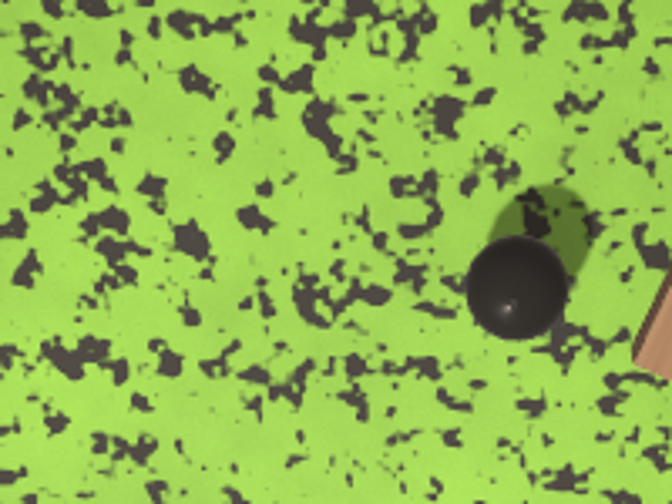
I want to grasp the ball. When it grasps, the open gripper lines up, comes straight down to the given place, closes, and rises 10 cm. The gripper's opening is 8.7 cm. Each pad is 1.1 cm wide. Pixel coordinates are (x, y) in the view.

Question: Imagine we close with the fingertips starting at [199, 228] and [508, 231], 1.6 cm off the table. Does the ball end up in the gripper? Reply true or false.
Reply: false
